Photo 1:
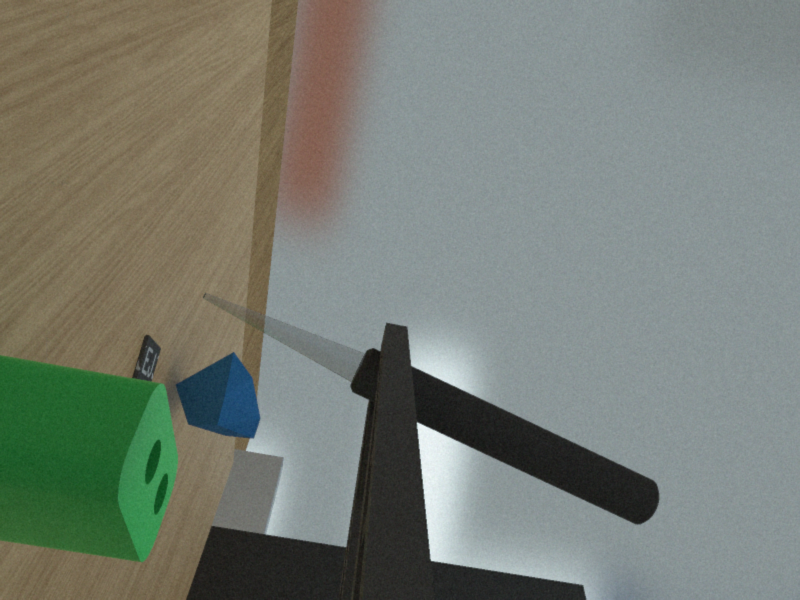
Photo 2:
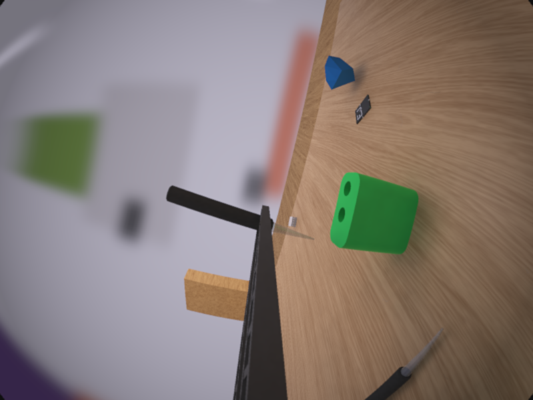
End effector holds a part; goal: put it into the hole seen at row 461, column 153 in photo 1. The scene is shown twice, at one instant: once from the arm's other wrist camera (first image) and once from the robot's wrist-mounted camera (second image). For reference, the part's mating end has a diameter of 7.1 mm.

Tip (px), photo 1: (204, 295)
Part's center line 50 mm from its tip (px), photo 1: (411, 392)
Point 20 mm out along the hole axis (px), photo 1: (244, 477)
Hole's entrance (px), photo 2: (341, 214)
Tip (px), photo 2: (314, 239)
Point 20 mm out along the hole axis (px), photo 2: (312, 209)
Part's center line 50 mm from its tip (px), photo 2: (253, 221)
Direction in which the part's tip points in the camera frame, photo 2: [0.90, 0.32, 0.29]
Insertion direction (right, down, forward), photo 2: [0.98, 0.19, 0.08]
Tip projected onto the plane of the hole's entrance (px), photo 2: (319, 240)
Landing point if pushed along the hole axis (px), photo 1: (184, 291)

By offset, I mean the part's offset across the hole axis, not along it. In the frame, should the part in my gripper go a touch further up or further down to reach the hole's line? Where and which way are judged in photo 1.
down

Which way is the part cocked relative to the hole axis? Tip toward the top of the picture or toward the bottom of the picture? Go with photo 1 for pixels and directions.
Up

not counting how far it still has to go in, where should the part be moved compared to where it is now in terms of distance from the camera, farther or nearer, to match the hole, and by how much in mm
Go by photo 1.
farther, 7.2 mm

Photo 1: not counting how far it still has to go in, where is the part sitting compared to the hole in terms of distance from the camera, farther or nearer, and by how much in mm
nearer, 7.2 mm

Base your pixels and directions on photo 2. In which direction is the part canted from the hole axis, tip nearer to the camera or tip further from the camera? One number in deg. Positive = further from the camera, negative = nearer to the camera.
13
